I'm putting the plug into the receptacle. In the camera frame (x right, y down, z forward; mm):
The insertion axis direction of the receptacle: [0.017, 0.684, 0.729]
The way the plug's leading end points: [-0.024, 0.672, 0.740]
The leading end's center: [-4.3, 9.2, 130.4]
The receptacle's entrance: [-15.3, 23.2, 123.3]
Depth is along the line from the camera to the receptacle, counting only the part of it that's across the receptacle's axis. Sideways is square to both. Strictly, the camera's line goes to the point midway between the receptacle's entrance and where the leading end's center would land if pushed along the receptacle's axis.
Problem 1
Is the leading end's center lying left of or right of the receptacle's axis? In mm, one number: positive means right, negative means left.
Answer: +13.2
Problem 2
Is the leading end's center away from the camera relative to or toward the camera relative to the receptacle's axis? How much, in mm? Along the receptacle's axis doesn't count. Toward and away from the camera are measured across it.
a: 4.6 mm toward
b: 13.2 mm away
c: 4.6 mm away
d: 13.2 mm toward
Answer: b
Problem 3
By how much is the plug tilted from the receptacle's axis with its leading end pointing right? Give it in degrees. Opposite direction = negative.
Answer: -2
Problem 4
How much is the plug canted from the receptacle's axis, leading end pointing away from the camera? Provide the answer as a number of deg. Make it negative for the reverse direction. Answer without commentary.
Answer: +1
